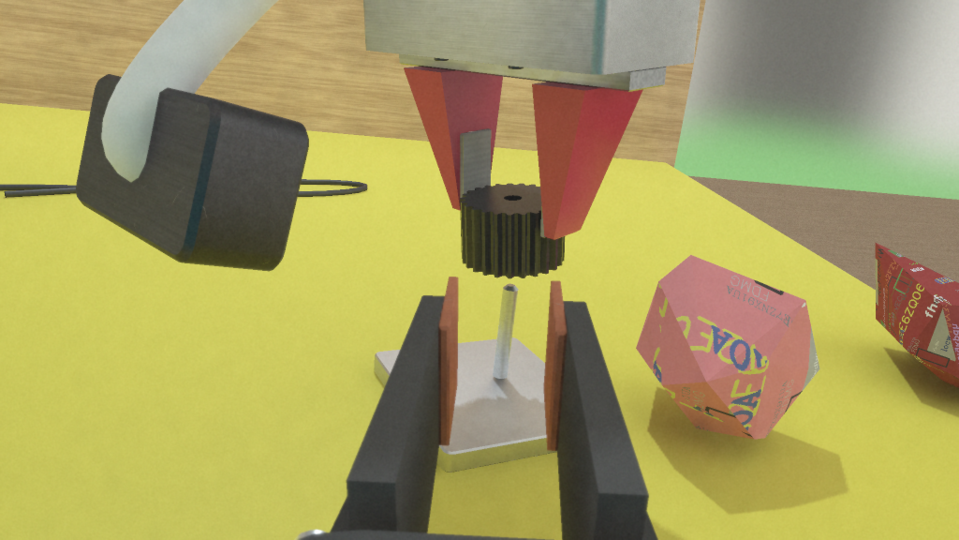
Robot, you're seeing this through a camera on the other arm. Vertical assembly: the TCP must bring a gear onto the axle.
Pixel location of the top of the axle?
(511, 285)

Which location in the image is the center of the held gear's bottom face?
(512, 258)

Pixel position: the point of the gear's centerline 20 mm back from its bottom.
(512, 206)

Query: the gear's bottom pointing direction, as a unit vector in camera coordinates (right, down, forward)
[0.02, 0.92, 0.39]

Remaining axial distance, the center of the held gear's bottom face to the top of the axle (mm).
12.8 mm

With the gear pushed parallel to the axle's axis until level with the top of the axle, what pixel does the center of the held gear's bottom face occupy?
(508, 290)

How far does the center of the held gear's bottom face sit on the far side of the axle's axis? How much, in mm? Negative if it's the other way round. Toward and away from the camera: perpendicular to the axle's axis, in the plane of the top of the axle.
-5.8

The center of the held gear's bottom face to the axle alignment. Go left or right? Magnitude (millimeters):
right, 0.6 mm

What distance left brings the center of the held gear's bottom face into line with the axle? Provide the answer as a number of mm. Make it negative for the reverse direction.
-0.6

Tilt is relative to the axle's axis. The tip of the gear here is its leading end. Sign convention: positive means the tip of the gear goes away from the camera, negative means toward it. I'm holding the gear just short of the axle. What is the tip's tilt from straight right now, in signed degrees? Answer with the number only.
4.6

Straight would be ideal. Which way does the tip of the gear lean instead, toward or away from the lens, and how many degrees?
Away from the lens, 4.6°

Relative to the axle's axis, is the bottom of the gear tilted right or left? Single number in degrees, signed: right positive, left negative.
+6.4

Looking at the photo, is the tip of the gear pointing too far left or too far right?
It's pointing too far right.
